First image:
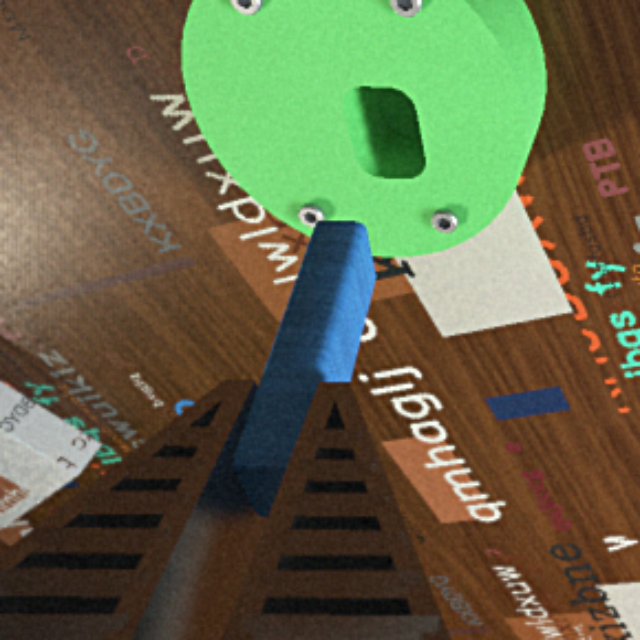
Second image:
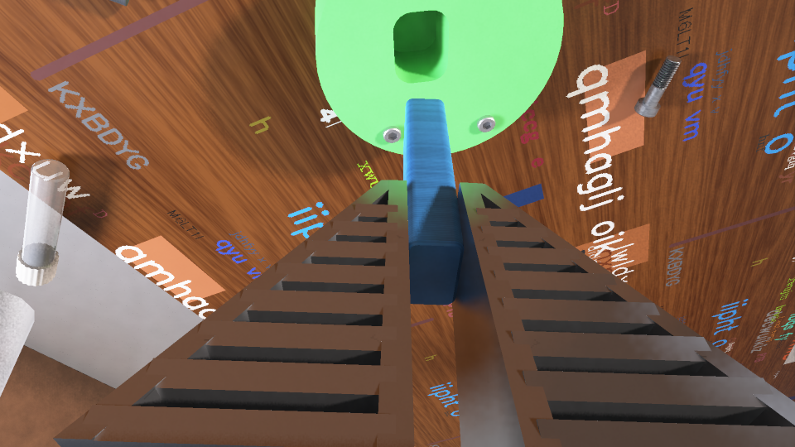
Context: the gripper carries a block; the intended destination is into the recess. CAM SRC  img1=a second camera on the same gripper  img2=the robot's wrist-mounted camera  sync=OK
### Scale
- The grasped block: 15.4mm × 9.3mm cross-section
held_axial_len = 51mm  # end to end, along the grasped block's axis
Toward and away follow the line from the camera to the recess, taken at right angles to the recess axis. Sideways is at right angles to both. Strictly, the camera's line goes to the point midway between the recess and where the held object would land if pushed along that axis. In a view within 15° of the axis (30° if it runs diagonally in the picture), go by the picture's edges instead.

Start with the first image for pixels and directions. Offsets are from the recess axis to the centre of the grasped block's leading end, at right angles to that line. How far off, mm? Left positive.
-6.0 mm

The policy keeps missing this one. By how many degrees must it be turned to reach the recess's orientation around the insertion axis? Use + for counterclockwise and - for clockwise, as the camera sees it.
5°

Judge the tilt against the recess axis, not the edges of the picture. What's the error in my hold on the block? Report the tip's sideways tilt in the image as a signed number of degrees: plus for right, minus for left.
-10°

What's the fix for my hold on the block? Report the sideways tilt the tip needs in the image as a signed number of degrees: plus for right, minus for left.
10°

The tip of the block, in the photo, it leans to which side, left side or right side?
left
